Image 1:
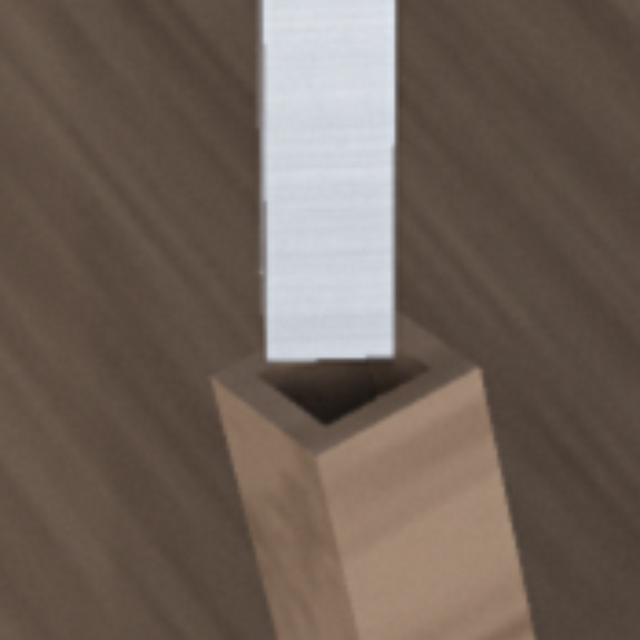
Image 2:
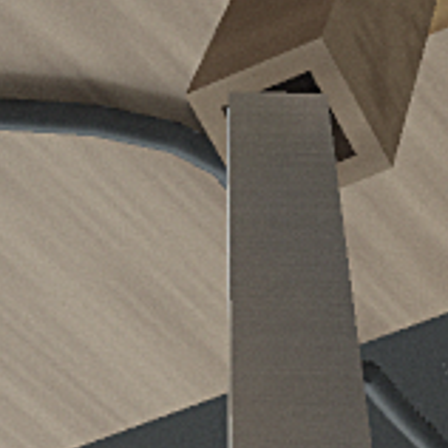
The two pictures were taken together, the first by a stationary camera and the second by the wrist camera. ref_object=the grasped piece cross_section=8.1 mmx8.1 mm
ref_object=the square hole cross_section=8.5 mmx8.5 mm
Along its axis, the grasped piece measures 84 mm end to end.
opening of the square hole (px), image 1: [343, 372]
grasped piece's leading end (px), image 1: [325, 328]
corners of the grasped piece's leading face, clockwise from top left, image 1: [260, 302], [381, 297], [392, 356], [267, 361]
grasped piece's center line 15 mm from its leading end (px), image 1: [325, 123]
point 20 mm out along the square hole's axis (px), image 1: [285, 118]
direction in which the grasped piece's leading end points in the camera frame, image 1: [0.06, 0.87, 0.49]
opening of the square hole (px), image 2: [288, 131]
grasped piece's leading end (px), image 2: [276, 138]
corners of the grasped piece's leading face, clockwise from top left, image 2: [227, 92], [327, 93], [324, 184], [226, 183]
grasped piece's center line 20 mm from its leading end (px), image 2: [282, 241]
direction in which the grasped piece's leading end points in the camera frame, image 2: [0.01, -0.36, 0.93]
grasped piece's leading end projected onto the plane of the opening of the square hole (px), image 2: [282, 122]
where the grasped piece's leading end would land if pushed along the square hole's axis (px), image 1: [334, 366]

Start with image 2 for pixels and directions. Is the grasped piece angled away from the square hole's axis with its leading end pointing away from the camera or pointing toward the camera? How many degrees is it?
away, 8°

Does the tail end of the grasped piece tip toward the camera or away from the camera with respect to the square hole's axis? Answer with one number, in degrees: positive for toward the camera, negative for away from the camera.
+8

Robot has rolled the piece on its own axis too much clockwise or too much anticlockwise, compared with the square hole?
clockwise

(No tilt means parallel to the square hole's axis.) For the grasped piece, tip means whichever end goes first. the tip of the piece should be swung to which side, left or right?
right

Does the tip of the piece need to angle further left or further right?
Further right
